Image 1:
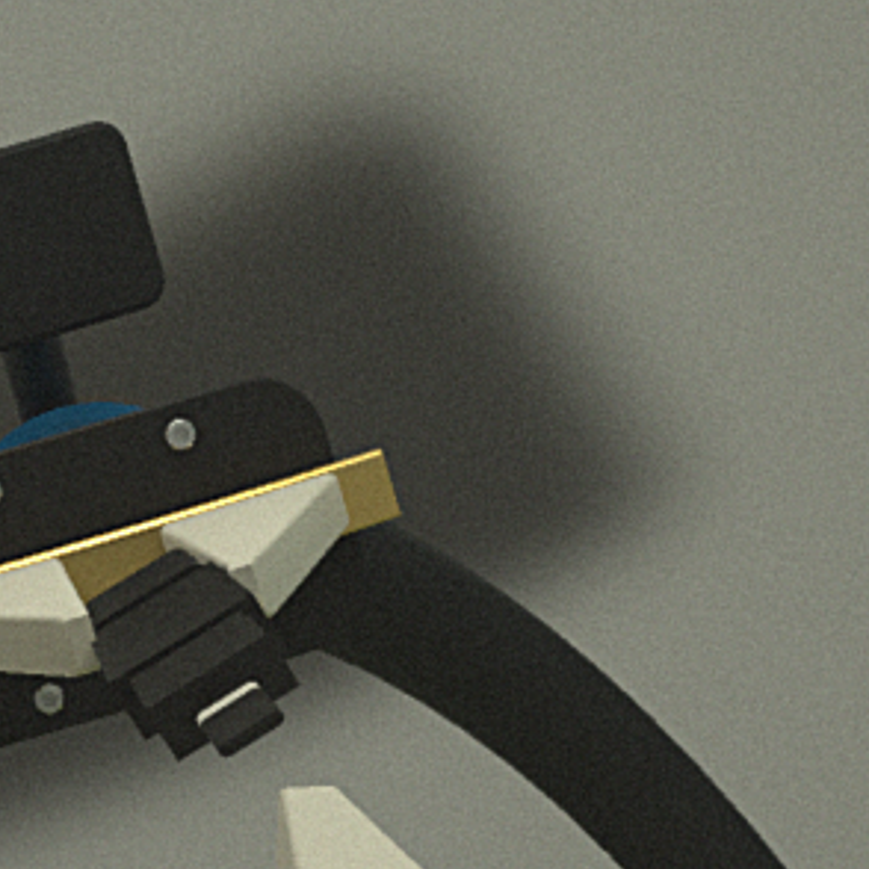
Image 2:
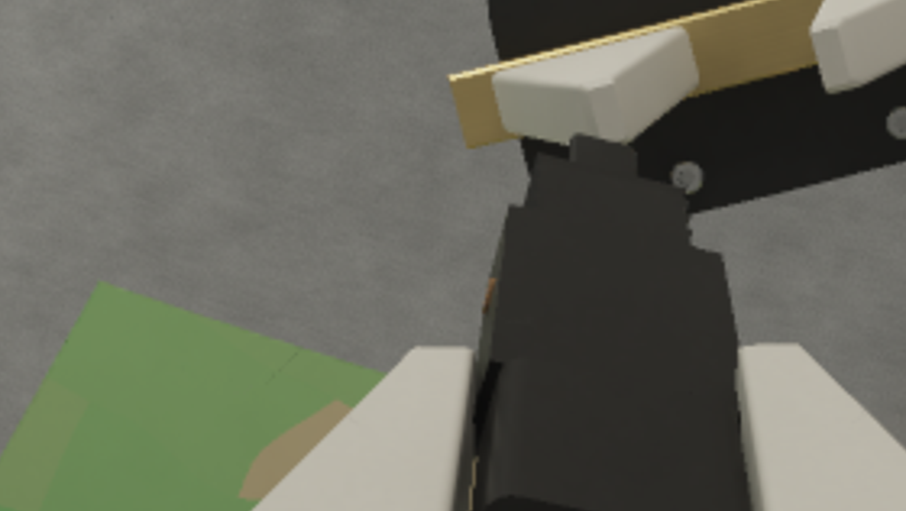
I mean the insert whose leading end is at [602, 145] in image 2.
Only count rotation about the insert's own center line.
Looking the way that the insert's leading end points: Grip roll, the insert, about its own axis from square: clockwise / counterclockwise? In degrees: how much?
15° clockwise

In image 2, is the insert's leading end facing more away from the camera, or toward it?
away
